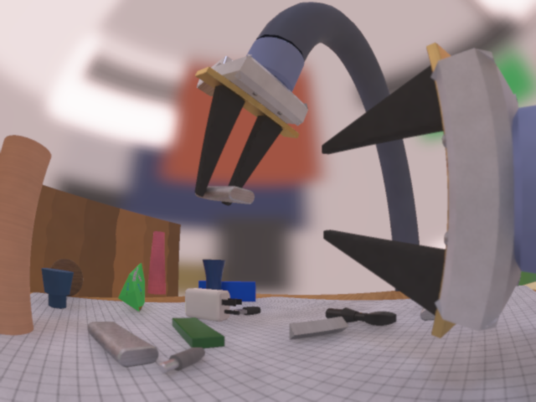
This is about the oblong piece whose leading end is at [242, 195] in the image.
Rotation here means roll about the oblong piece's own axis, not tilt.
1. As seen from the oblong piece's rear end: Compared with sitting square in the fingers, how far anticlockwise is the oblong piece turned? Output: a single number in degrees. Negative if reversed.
-5
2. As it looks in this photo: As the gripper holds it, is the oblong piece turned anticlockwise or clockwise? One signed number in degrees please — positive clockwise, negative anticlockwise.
-5
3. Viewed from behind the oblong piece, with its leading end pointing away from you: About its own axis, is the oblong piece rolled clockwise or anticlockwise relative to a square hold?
clockwise
